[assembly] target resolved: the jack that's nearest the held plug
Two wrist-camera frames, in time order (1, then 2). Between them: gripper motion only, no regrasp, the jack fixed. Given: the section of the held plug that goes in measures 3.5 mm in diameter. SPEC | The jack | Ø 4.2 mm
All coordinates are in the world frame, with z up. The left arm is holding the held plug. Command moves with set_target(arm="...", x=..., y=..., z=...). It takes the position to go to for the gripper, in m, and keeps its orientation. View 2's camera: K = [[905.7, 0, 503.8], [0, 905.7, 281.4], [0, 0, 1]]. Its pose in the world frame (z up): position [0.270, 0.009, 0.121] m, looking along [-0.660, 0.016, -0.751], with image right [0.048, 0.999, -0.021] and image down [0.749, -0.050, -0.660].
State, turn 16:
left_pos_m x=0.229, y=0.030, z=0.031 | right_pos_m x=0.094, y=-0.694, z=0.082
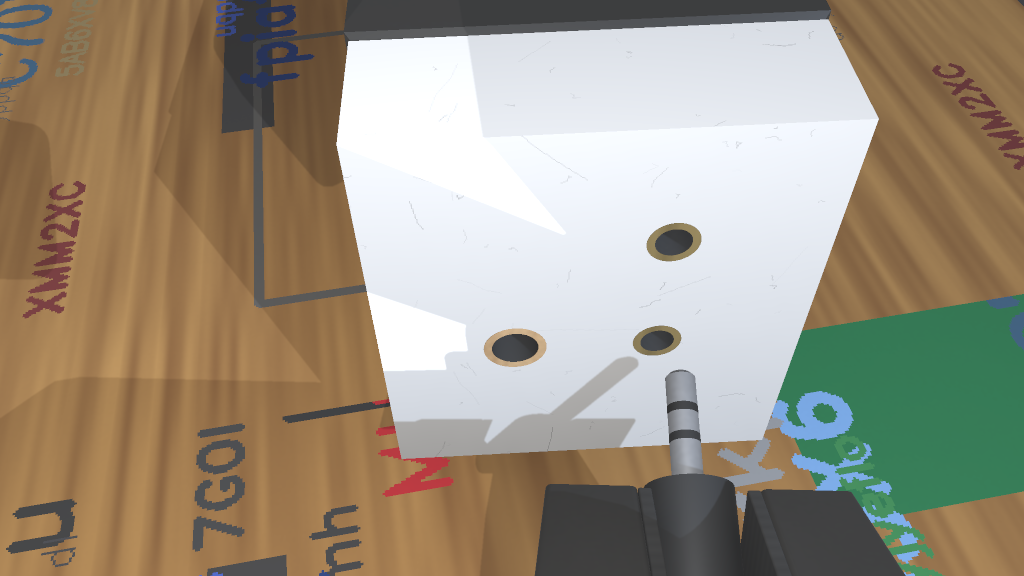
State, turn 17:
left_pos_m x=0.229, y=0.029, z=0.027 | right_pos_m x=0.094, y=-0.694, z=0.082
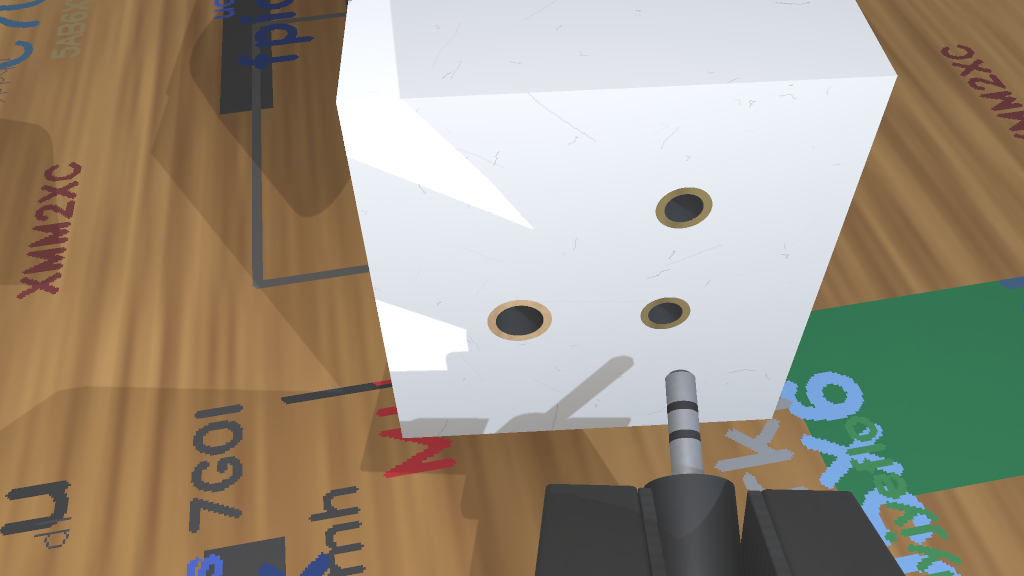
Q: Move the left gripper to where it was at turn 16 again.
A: set_target(arm="left", x=0.229, y=0.030, z=0.031)
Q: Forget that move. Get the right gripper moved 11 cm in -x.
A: set_target(arm="right", x=-0.016, y=-0.694, z=0.082)
